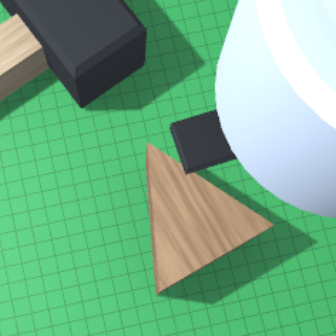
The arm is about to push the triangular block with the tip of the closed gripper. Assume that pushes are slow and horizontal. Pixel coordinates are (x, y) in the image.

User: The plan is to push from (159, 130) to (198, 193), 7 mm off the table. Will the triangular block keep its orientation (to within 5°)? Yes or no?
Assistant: Yes
